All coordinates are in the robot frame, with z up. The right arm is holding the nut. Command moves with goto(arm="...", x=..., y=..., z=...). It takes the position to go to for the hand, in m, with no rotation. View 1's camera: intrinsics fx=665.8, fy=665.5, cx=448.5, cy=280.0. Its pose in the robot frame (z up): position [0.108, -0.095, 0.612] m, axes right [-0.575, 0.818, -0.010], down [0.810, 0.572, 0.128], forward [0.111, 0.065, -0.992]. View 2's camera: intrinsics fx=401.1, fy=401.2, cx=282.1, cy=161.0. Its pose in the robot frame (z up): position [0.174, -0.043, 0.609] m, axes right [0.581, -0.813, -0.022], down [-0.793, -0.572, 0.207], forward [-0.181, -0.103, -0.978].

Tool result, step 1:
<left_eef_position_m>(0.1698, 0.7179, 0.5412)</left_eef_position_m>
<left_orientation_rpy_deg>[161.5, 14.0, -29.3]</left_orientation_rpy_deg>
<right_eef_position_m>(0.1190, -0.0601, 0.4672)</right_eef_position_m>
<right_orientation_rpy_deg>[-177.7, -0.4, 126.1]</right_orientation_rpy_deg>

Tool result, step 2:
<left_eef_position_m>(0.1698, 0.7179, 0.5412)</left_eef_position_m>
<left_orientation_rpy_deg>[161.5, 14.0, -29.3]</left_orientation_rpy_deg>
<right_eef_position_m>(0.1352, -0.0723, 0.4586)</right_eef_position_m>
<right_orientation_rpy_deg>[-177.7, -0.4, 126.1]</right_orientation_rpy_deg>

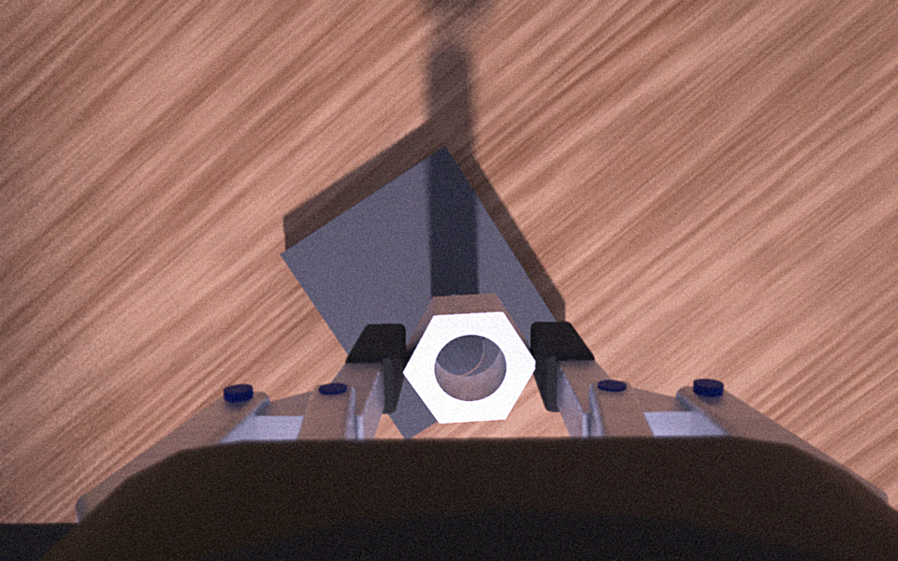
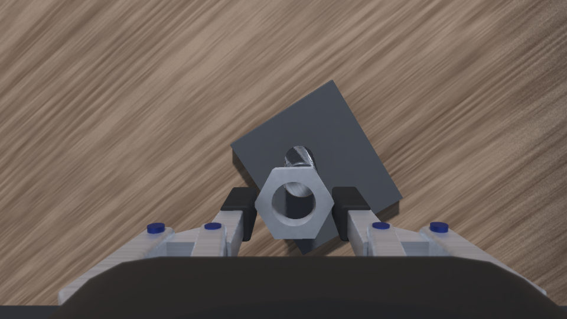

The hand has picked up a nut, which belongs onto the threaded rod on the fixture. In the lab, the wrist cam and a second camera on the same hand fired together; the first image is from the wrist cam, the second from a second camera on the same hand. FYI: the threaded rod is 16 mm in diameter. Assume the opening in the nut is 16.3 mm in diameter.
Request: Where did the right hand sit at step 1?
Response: (0.1190, -0.0601, 0.4672)
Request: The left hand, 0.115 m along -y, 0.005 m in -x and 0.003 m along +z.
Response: goto(arm="left", x=0.1648, y=0.6029, z=0.5442)
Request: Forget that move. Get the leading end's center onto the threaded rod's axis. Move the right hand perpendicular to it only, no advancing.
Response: goto(arm="right", x=0.1400, y=-0.0721, z=0.4586)
